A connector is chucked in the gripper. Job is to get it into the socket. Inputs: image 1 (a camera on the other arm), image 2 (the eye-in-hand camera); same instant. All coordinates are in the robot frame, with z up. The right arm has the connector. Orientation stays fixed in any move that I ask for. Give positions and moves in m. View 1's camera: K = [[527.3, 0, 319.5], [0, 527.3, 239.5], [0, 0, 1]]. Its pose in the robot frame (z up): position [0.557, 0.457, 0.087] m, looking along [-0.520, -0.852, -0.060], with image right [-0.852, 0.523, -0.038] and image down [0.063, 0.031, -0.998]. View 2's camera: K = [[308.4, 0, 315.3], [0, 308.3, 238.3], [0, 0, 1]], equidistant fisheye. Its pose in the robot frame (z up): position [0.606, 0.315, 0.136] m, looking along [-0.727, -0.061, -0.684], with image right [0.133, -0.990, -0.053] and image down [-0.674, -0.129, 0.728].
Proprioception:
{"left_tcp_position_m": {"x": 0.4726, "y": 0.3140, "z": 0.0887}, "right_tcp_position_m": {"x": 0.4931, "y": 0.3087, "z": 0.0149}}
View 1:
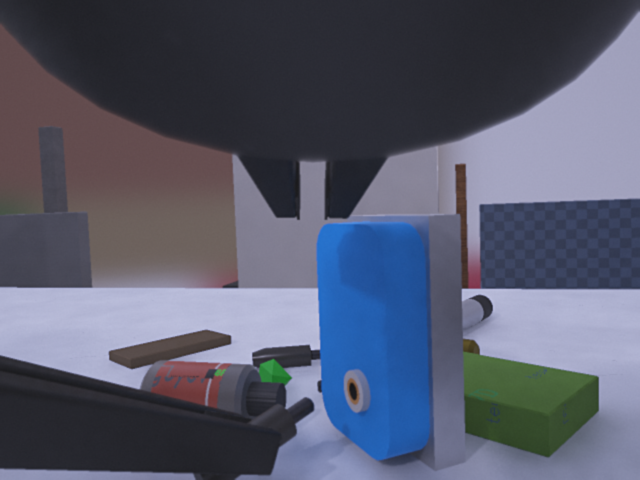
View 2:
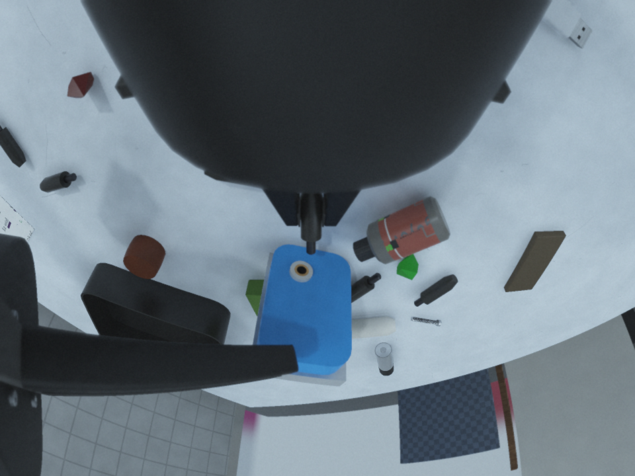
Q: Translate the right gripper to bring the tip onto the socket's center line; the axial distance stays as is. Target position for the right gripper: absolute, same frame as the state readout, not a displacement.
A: {"x": 0.4933, "y": 0.3106, "z": 0.0168}

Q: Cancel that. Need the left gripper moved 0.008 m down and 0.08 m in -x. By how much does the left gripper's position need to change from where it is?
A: {"x": -0.0800, "y": 0.0000, "z": -0.0080}
